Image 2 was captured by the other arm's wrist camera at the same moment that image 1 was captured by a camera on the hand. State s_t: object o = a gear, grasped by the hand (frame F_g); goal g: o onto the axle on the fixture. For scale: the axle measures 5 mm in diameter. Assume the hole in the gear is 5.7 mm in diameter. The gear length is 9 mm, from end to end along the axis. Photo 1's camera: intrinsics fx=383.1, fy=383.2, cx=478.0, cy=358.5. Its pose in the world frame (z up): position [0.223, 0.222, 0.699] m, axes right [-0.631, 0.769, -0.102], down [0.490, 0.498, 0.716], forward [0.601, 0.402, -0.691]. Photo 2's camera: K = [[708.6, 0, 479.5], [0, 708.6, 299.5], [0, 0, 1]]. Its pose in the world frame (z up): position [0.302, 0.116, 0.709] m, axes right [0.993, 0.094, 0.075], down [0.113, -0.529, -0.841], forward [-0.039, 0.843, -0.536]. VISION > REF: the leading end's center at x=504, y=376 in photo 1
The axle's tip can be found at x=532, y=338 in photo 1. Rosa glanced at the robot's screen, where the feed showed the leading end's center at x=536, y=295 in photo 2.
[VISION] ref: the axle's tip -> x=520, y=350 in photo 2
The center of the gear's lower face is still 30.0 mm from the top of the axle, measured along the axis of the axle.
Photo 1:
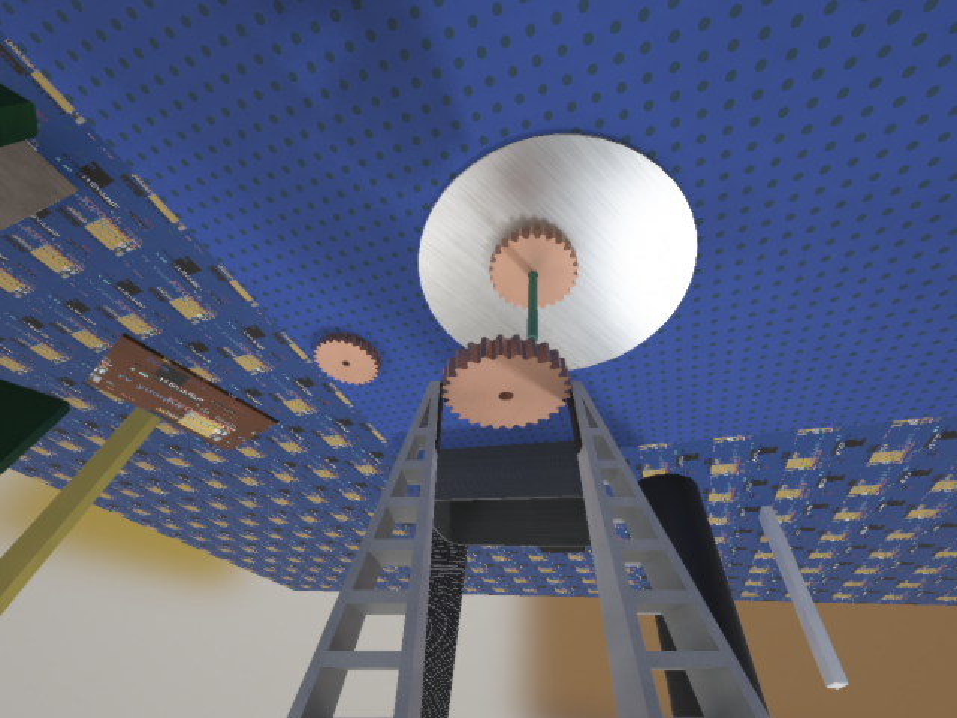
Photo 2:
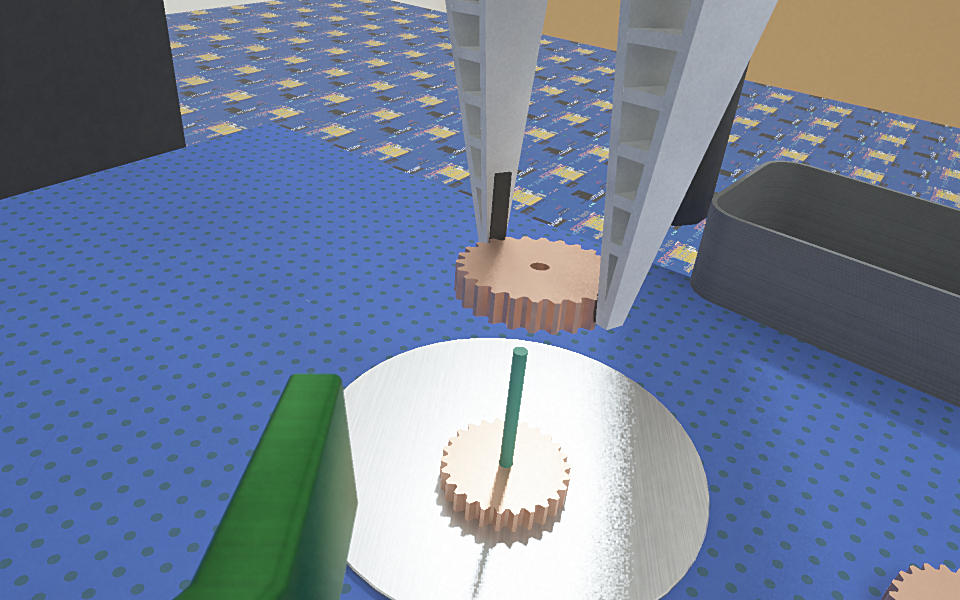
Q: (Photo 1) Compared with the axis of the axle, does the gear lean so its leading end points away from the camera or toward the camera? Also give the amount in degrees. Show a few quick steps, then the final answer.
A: Leading end at x=504, y=376
10 mm back along its center line: x=506, y=398
If it were straight, that would be at x=503, y=397
The difference has a component of 1.2 px away from the camera
At about 1.68 px/mm, that's 1.2 / 1.68 = 0.7 mm
Its back end leans asin(0.7 / 10) = 4° that way, so its leading end points toward the camera
Final answer: toward, 4°

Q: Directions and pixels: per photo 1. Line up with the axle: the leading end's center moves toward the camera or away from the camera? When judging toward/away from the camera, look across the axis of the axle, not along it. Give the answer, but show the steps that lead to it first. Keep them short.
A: Photo 1: leading end at x=504, y=376, axle at x=532, y=338
Photo 2: leading end at x=536, y=295, axle at x=520, y=350
Let g be the gap along the axis, d the offset away from photo 1's camera, and s the offset to the right in photo 1
s ≈ -10.9 mm
In photo 1 it looks 14.8 mm out along the axis: 0.68 g + 0.73 d + 0.03 s = 14.8
In photo 2 it looks 2.5 mm across the axis (right is positive): 0.72 d - 0.7 s = 2.5
Solving: g = 29.9 mm, d = -7.1 mm
Final answer: away
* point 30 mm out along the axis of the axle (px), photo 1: x=532, y=389
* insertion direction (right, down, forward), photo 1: [0.10, -0.72, 0.69]
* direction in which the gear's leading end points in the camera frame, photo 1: [0.00, -0.76, 0.65]
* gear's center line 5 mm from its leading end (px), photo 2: x=538, y=279
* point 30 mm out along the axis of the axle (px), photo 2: x=530, y=272
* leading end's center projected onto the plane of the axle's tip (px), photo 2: x=525, y=375
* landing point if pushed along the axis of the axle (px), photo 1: x=508, y=326

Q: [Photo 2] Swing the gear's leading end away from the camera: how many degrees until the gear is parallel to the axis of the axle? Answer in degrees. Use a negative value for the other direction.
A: 7

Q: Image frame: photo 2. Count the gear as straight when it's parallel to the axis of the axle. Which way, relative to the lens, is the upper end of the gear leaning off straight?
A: Away from the lens

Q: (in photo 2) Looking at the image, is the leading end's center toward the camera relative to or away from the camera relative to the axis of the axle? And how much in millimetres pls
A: toward, 12.8 mm

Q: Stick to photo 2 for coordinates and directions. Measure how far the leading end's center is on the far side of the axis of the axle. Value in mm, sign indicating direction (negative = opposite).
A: -12.8
